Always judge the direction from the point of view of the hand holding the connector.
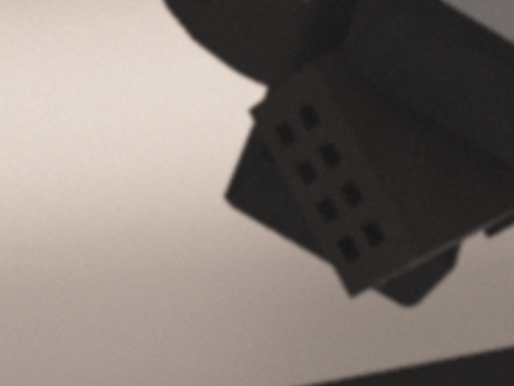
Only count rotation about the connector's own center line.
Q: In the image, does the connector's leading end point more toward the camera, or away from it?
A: toward

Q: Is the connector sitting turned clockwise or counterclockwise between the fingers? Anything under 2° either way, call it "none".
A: counterclockwise
